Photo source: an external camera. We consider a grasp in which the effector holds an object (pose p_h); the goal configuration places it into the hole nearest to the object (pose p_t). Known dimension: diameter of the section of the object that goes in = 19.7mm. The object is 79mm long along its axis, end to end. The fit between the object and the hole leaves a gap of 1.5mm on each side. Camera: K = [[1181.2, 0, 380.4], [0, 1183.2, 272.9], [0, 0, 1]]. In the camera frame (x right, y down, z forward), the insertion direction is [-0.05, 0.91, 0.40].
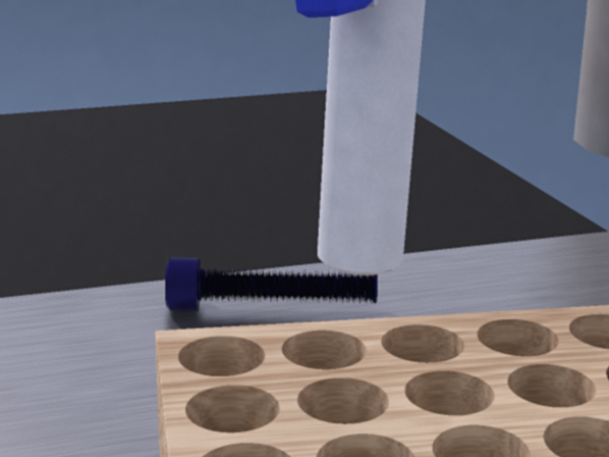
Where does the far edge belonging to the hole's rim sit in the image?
[344, 377]
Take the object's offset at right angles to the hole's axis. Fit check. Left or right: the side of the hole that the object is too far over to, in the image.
Right
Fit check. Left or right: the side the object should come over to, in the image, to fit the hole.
Left
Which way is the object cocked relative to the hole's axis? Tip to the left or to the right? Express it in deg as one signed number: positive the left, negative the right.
2
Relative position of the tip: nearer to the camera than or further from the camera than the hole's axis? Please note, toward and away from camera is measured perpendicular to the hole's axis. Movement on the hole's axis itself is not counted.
nearer
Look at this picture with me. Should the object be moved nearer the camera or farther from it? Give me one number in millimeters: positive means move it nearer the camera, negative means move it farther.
-3 mm
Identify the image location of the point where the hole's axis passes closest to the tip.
[348, 254]
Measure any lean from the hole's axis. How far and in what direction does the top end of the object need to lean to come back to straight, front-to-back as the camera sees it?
2° toward the camera
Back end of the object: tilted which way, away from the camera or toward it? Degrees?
Away from the camera, 2°
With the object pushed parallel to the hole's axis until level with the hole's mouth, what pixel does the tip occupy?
[353, 407]
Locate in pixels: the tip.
[360, 260]
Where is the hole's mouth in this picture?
[343, 400]
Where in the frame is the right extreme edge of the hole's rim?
[389, 401]
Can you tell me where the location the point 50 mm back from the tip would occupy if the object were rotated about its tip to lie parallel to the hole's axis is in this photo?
[369, 43]
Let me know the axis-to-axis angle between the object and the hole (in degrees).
2°
